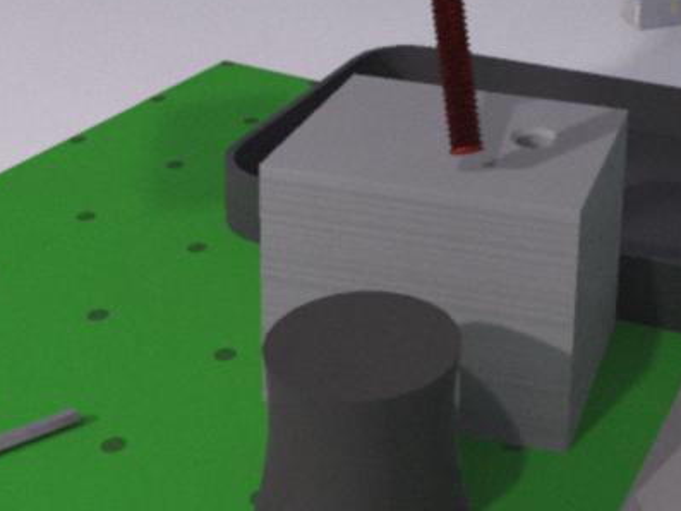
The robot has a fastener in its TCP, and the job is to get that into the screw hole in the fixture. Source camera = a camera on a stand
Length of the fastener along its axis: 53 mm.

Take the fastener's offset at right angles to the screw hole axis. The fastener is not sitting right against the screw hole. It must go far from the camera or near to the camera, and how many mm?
Far from the camera, by 20 mm.
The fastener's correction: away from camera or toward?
Away from the camera.
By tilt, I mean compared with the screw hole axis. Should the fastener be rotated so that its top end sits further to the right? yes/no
yes
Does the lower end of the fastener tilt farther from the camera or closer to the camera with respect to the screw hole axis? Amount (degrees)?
closer, 31°
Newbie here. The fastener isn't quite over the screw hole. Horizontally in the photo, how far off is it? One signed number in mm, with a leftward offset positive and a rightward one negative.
+15 mm
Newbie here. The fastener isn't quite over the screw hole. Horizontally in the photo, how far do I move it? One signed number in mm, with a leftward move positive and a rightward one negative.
-15 mm
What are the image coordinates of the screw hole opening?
(534, 137)
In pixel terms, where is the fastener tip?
(467, 152)
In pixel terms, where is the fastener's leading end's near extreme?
(464, 150)
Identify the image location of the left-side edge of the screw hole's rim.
(515, 137)
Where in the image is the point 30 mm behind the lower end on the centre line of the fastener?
(449, 19)
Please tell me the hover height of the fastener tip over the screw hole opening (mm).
5 mm
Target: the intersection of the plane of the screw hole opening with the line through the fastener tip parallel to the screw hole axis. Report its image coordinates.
(466, 174)
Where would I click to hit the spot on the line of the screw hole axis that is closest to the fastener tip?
(535, 116)
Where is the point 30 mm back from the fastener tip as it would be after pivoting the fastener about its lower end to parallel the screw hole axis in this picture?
(471, 23)
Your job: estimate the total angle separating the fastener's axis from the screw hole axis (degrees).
33°
